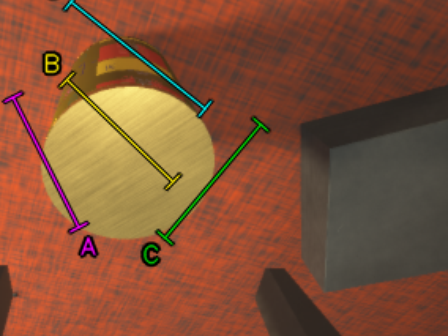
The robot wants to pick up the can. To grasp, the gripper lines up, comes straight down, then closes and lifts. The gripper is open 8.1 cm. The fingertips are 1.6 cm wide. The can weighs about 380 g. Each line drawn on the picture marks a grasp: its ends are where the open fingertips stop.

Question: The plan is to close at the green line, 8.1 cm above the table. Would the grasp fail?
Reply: Yes.
